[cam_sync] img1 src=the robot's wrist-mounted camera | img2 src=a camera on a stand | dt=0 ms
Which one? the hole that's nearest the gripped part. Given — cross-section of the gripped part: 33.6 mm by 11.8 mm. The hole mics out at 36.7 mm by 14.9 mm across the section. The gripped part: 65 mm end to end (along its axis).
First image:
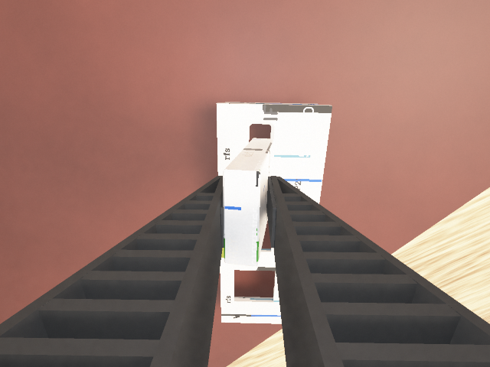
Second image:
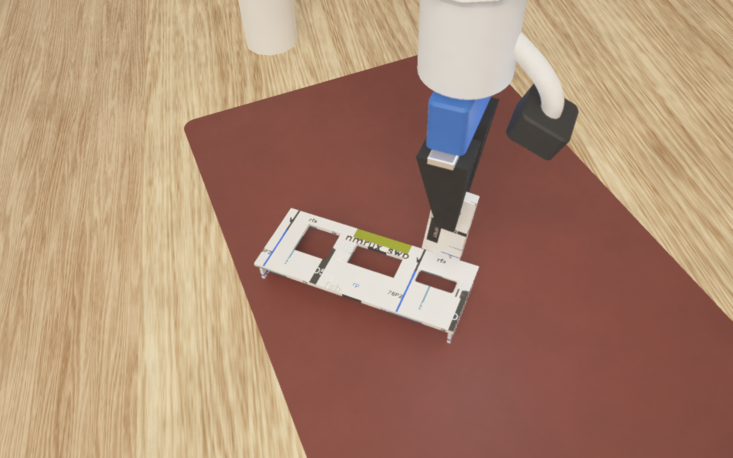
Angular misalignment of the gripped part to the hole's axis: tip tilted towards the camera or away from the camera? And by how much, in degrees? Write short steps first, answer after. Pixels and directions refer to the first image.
Tip at (262, 169)
50 mm back along its center line: (248, 203)
If it were straight, that would be at (268, 214)
The difference has a component of 12.5 px towards the camera
At about 2.37 px/mm, that's 12.5 / 2.37 = 5.3 mm
Its back end leans asin(5.3 / 50) = 6° that way, so its tip points away from the camera
Final answer: Away, 6°
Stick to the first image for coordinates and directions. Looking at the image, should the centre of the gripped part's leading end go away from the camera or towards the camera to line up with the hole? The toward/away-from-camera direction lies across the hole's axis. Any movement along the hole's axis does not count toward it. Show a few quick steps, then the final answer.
The first image: tip at (262, 169), hole at (259, 151)
The second image: tip at (442, 250), hole at (436, 279)
Let g be the gap along the axis, d the offset away from the first image's camera, and s the offset to the right in the first image
s ≈ 0.5 mm
In the first image it looks 9.9 mm out along the axis: 0.28 g + 0.96 d = 9.9
In the second image it looks 25.3 mm out along the axis: 0.58 g + 0.09 d - 0.81 s = 25.3
Solving: g = 44.7 mm, d = -2.7 mm
Final answer: Away
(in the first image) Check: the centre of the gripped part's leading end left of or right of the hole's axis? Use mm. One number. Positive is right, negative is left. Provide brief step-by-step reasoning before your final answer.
Tip at (262, 169), hole at (259, 151)
Gap along the axis ≈ 44.4 mm
Pushed straight in, it lands at (259, 147)
Its miss has a component of 0.7 px right
Scale that way ≈ 1.45 px/mm
Offset = 0.7 / 1.45 = 0.5 mm
Final answer: +0.5
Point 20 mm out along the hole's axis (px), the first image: (260, 160)
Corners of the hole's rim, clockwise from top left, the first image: (249, 124), (271, 124), (268, 176), (248, 175)
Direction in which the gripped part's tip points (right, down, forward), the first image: [0.17, -0.30, 0.94]
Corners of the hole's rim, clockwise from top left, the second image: (420, 267), (458, 279), (452, 292), (414, 279)
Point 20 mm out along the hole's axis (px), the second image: (437, 266)
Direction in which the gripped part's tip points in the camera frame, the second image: [-0.11, 0.72, 0.69]
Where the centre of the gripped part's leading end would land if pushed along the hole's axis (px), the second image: (439, 280)
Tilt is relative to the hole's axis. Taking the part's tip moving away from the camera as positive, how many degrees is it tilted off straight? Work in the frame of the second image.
-7°
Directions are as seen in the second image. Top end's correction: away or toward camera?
toward
